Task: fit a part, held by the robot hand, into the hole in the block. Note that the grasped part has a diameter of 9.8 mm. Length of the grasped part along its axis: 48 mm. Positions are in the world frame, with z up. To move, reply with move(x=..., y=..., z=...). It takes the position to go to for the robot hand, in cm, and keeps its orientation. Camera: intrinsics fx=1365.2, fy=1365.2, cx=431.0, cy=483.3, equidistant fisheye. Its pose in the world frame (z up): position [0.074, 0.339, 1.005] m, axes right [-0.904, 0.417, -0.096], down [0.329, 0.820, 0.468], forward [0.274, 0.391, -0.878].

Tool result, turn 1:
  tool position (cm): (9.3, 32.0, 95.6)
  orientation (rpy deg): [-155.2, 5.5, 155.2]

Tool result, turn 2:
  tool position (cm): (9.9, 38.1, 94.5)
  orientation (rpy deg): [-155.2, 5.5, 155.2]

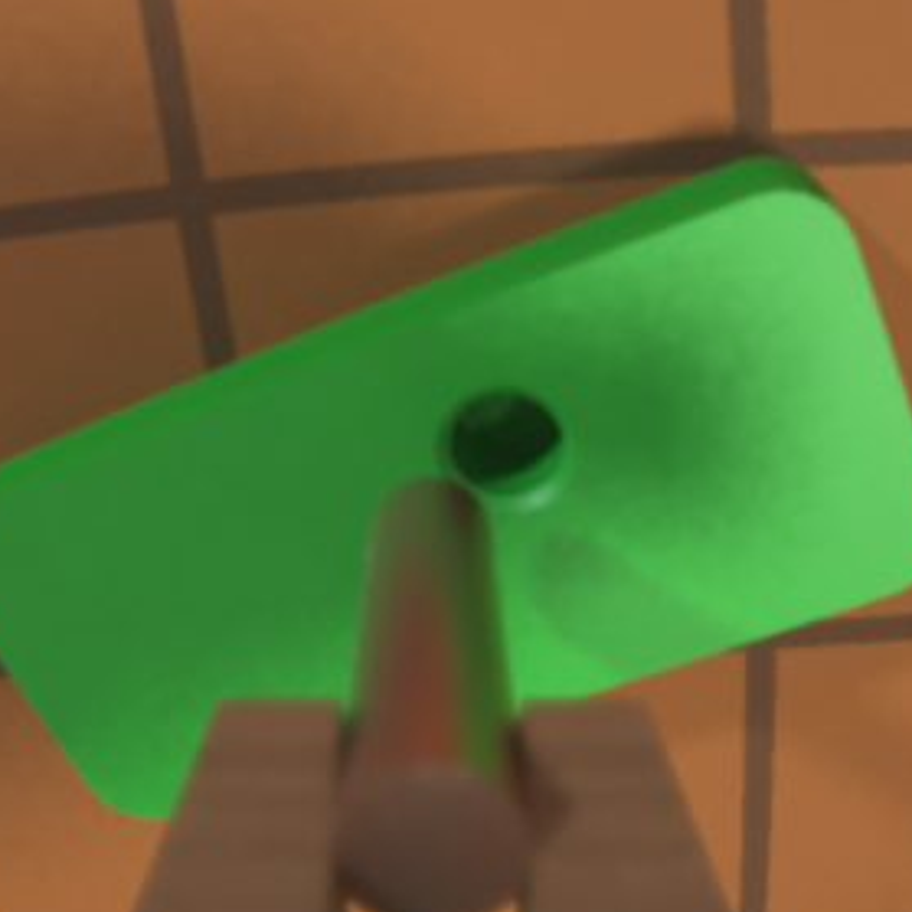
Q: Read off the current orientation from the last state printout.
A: [-155.2, 5.5, 155.2]
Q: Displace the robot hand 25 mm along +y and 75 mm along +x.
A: move(x=17.4, y=40.6, z=94.5)
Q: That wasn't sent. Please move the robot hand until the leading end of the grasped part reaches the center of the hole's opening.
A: move(x=9.3, y=38.1, z=93.6)
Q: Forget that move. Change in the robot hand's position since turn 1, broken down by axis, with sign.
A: (0.6, 6.1, -1.1)
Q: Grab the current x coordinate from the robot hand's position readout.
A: 9.9 cm
